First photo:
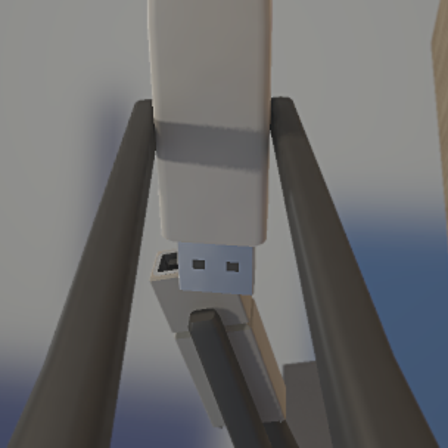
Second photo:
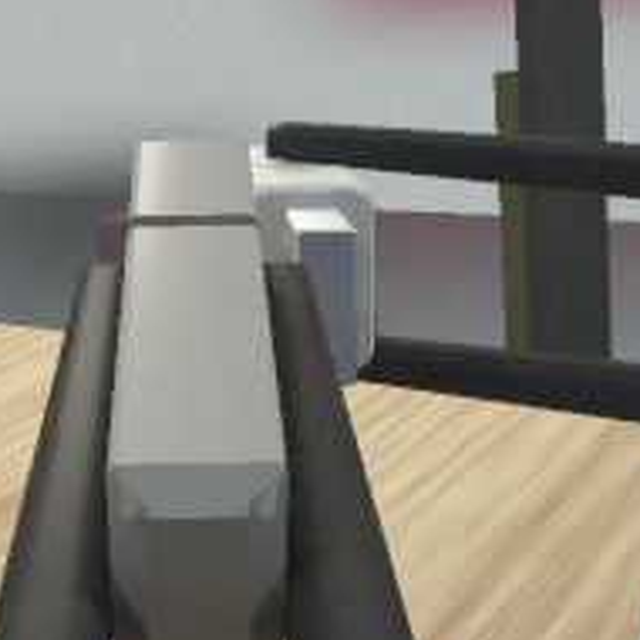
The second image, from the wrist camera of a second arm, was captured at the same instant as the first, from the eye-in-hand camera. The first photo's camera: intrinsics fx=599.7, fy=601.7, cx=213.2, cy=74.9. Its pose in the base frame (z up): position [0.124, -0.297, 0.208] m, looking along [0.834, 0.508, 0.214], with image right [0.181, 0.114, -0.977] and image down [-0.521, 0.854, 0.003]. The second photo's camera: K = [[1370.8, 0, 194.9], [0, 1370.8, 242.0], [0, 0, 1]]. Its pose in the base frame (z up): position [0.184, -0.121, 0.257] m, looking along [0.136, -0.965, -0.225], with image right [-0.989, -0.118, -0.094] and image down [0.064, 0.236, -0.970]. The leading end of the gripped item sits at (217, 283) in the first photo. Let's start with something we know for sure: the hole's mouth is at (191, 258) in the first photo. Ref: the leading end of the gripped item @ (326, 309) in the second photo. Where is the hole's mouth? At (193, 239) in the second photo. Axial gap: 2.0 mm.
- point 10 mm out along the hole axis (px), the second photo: (192, 185)
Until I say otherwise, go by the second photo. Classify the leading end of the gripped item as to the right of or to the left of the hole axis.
right
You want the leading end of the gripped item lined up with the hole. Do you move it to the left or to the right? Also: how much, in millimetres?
left, 9.0 mm
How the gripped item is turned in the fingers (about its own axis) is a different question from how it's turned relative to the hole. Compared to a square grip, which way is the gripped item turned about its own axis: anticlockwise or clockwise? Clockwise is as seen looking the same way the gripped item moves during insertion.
clockwise
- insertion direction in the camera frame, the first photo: [0.29, 0.88, 0.36]
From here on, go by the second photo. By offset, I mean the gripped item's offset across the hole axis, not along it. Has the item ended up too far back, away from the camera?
Yes
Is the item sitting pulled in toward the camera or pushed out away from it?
Pushed out away from the camera, 7.8 mm.
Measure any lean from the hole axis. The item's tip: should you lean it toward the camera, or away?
away
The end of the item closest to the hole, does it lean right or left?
It leans right.
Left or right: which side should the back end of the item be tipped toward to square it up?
Right
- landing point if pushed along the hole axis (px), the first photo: (221, 292)
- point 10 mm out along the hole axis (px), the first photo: (173, 214)
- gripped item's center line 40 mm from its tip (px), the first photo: (212, 54)
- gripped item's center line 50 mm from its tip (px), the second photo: (277, 216)
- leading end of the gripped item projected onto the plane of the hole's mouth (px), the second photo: (329, 321)
